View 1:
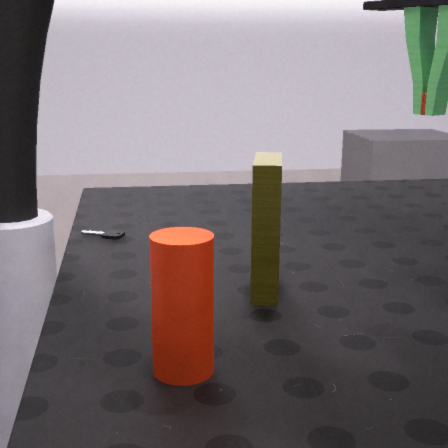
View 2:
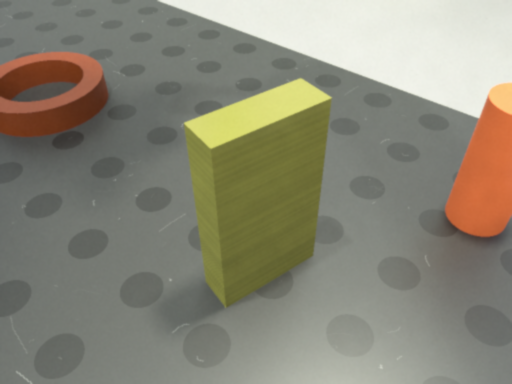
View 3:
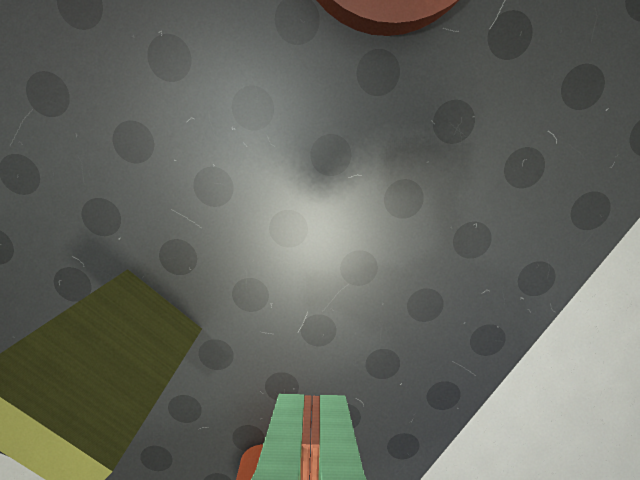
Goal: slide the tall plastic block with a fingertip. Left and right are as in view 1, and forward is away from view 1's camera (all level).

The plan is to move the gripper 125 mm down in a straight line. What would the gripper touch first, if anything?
Nothing
